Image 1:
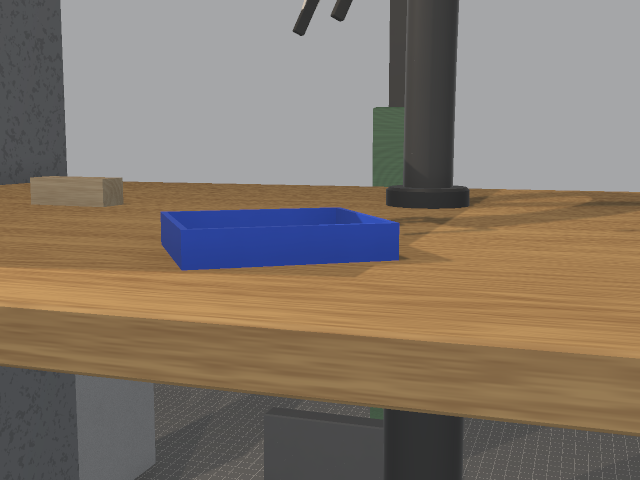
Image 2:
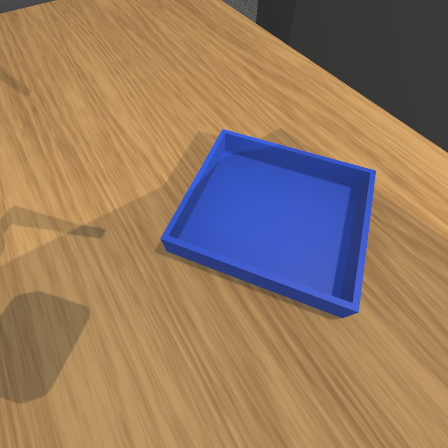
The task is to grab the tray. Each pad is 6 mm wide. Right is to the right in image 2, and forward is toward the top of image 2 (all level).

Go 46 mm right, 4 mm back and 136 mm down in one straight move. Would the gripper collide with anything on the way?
No
